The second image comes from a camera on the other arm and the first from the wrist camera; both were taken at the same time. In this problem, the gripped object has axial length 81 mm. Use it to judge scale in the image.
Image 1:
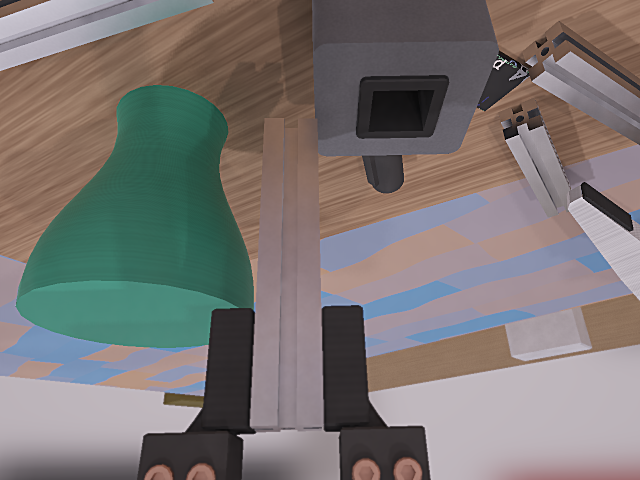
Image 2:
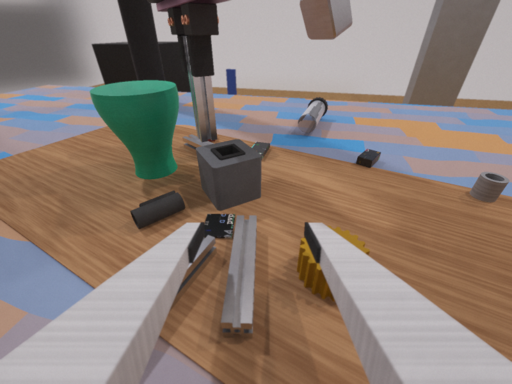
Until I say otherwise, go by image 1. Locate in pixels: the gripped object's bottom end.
[291, 135]
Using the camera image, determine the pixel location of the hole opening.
[399, 112]
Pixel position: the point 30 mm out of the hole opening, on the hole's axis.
[411, 200]
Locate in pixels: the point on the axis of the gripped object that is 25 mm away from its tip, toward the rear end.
[290, 207]
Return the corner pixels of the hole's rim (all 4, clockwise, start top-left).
[373, 91], [434, 89], [423, 130], [368, 131]
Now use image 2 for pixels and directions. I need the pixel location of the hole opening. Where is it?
[227, 150]
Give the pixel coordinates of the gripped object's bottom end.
[207, 138]
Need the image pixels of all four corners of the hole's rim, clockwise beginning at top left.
[215, 149], [232, 145], [240, 151], [222, 156]
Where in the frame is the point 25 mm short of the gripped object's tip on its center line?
[204, 111]
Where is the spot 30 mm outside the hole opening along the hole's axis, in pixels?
[225, 115]
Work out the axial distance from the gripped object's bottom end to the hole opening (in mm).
2.0
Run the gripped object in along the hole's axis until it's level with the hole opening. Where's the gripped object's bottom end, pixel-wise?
[207, 140]
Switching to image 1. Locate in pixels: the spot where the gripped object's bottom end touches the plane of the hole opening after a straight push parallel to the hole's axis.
[291, 130]
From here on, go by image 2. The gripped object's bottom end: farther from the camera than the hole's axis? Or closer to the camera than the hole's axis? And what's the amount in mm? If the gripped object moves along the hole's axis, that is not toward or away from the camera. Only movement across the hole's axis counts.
27.3 mm farther
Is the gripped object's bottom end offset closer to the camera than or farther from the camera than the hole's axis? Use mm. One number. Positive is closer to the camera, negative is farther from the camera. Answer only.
-27.3
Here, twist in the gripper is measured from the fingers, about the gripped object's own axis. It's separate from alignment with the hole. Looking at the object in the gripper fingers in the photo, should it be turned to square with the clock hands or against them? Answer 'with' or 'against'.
against
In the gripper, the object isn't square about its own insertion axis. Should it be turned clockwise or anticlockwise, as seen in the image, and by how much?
anticlockwise, 3°
